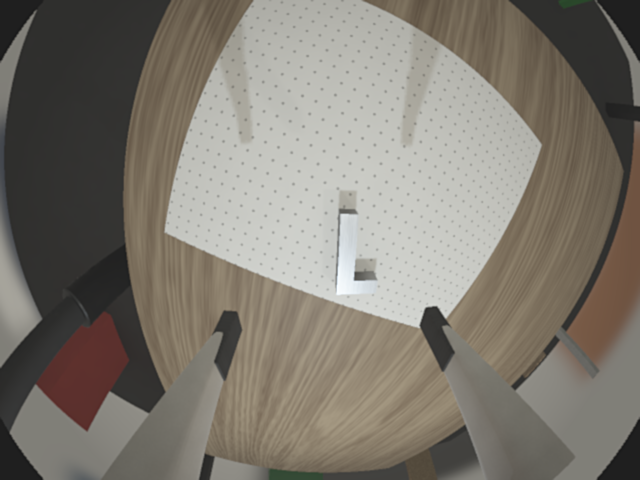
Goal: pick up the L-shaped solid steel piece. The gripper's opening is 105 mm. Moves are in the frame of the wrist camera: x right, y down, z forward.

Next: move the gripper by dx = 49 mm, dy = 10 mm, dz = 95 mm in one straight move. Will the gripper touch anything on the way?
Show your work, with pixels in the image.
Path of the gripper's tip: [333, 323] to [377, 296]
Height above the table: 103 mm to 20 mm
Nothing is in the way.
Answer: No.
